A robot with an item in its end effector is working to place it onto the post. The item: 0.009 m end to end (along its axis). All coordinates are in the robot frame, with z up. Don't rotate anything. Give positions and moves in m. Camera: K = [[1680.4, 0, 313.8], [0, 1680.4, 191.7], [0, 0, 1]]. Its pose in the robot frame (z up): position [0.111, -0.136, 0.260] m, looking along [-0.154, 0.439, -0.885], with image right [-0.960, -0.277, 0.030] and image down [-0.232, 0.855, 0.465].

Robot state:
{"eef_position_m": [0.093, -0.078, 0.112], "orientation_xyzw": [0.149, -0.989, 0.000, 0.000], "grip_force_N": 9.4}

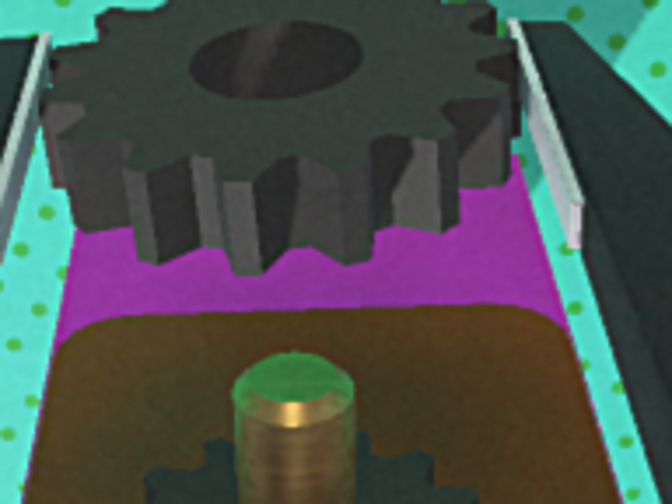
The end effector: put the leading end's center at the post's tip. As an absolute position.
[0.084, -0.050, 0.107]
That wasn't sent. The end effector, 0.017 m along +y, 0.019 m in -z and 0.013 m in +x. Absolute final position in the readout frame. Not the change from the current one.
[0.106, -0.061, 0.093]
